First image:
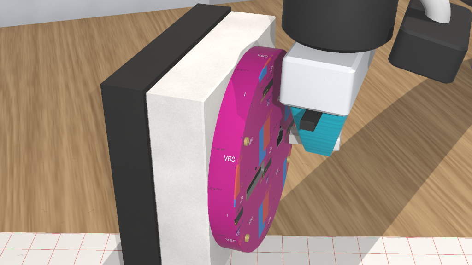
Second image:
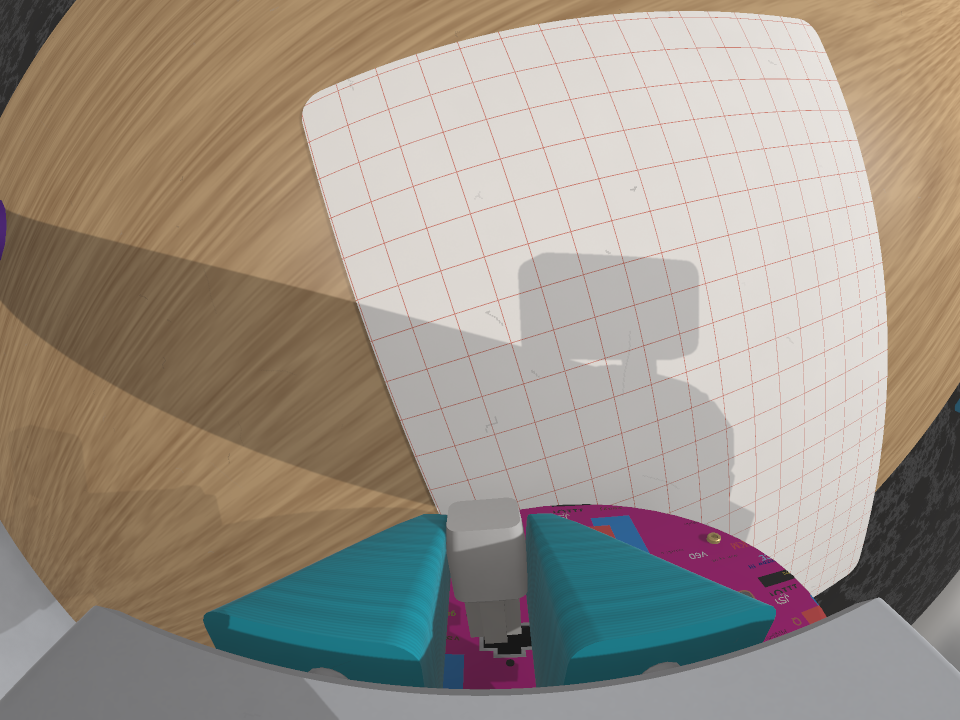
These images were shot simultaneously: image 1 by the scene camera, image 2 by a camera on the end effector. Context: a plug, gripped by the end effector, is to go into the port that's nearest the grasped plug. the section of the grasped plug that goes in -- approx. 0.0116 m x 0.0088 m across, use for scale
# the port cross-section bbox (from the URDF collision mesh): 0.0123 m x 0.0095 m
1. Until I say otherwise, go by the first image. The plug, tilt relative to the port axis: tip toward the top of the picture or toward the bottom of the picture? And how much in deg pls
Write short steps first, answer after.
Tip at [290, 134]
30 mm back along its center line: [334, 139]
If it were straight, that would be at [333, 141]
The difference has a component of 2.4 px toward the top of the picture
At about 1.48 px/mm, that's 2.4 / 1.48 = 1.6 mm
Its tail end leans asin(1.6 / 30) = 3° that way, so its tip points toward the bottom of the picture
Answer: 3° down
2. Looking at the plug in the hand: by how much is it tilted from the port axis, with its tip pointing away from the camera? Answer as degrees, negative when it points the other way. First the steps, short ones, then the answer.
If it were straight, the plug would be seen about 78° from end-on
It's seen about 82° from end-on
Its tail end leans 82 - 78 = 4° further from the camera, so its tip points nearer to the camera
Answer: -4
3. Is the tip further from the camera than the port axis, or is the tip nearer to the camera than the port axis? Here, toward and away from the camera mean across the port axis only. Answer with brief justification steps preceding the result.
The first image: tip at [290, 134], port at [280, 137]
The second image: tip at [495, 626], port at [508, 636]
Let g be the gap along the axis, d the offset away from the first image's camera, and s the offset downward in the first image
s ≈ -3.3 mm
In the first image it looks 6.8 mm out along the axis: 0.97 g + 0.23 d = 6.8
In the second image it looks -3.1 mm across the axis (right is positive): -0.9 d + 0.43 s = -3.1
Solving: g = 6.6 mm, d = 1.9 mm
Answer: Further
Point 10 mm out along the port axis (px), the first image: [294, 140]
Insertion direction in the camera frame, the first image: [-0.94, -0.16, 0.29]
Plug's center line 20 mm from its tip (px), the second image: [489, 567]
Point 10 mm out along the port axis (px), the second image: [510, 611]
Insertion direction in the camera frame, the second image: [0.00, 0.97, 0.22]
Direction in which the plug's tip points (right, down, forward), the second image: [0.09, 0.97, 0.23]
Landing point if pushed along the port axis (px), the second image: [495, 642]
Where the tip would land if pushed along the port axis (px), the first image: [281, 133]
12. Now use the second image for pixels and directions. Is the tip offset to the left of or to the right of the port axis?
Left
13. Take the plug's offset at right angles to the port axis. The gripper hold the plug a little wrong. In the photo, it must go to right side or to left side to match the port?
Right side
